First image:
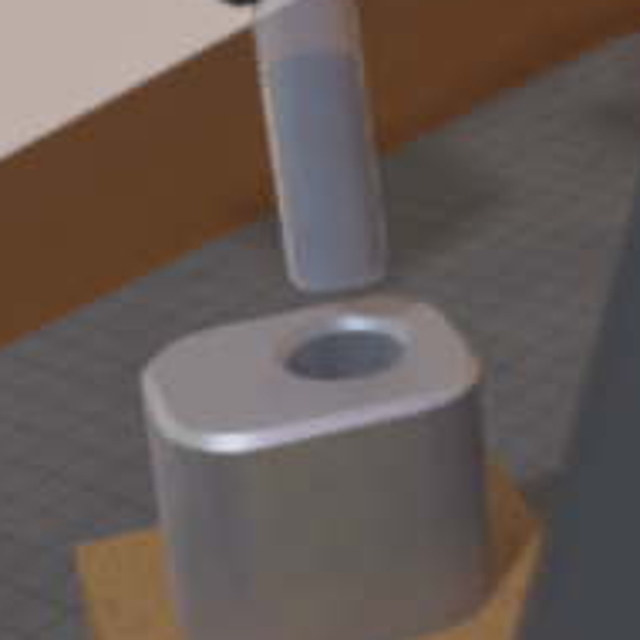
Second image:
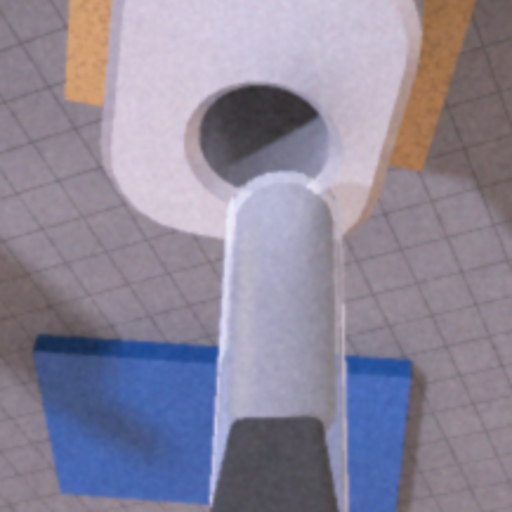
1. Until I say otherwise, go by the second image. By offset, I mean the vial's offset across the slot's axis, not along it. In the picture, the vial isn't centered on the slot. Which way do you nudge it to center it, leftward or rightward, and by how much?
Leftward, 3 mm

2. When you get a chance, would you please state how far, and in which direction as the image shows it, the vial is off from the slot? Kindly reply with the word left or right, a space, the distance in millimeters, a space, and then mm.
right 3 mm

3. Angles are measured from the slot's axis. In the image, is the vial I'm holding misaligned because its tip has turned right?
No

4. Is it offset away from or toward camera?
Away

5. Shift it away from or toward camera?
Toward
